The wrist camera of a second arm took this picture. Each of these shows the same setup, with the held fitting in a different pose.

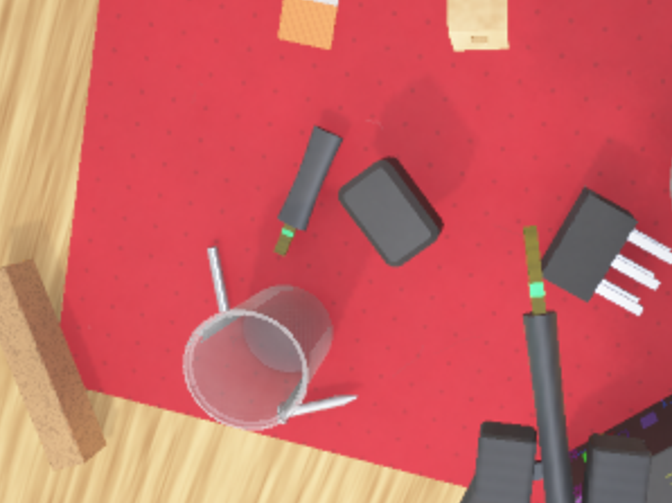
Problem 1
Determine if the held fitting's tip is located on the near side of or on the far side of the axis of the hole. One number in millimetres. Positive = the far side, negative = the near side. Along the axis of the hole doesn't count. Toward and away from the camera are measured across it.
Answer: -0.7

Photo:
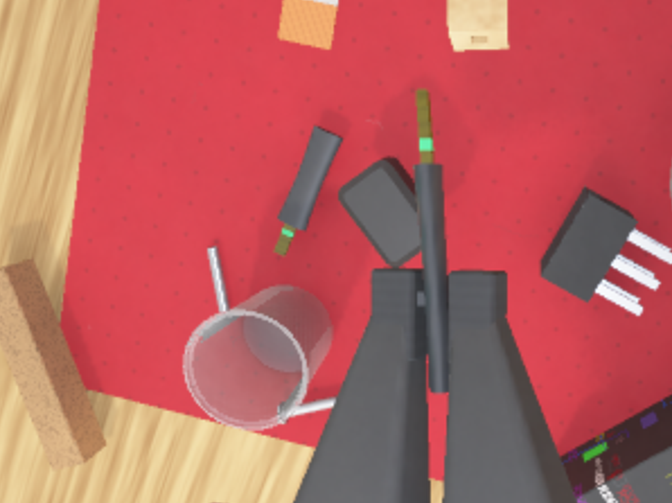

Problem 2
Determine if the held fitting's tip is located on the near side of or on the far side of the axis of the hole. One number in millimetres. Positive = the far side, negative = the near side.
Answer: 20.8

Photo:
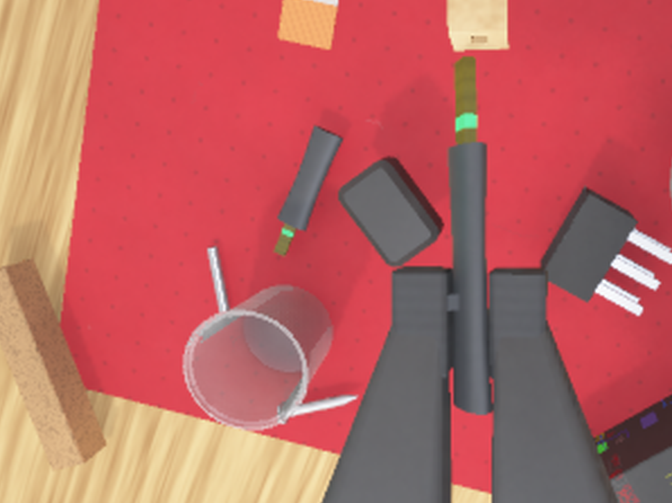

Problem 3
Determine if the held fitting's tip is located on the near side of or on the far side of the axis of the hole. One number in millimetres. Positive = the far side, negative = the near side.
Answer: 0.3

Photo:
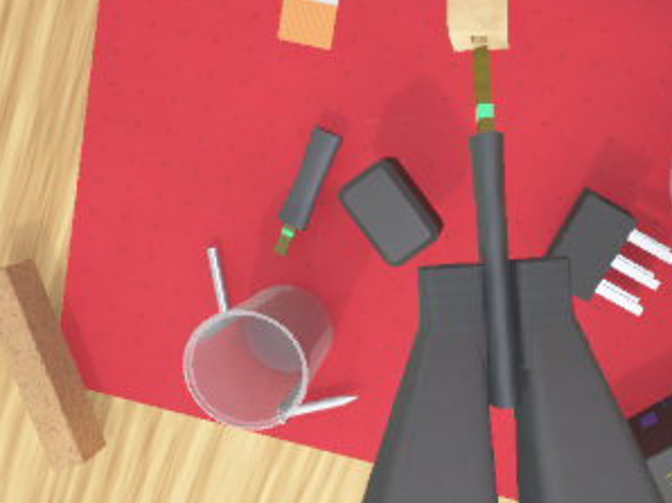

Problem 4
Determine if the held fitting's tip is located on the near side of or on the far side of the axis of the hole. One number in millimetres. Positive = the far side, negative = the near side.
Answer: -1.3

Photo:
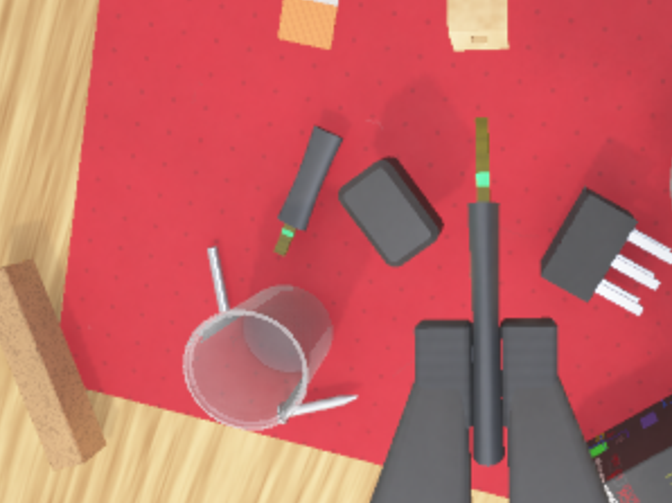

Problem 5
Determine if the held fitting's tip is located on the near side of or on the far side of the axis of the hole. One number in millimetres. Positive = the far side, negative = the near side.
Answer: 3.4

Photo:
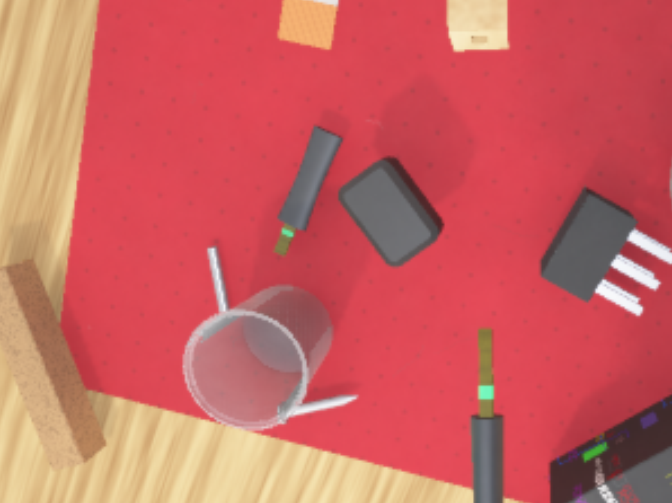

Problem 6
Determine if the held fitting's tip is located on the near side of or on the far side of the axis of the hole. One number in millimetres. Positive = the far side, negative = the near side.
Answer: -0.1

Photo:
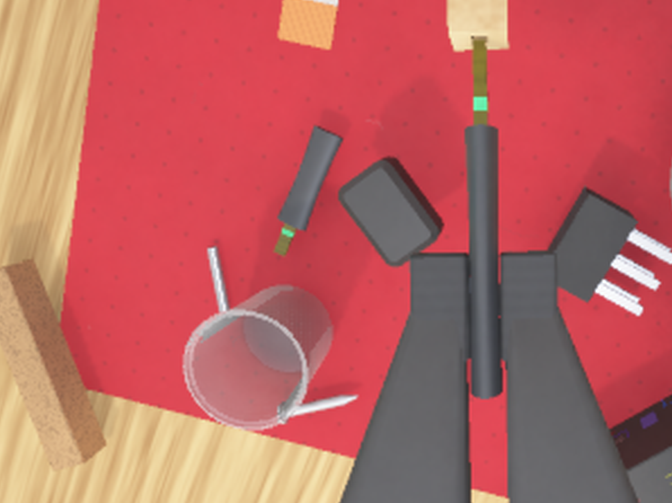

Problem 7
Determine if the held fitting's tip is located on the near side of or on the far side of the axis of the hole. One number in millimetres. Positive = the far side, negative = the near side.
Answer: 0.0

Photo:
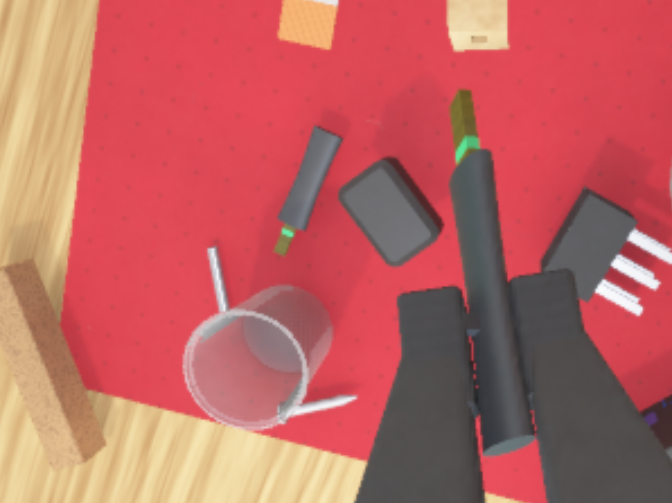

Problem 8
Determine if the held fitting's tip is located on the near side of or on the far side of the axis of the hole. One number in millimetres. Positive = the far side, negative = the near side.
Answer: 0.8
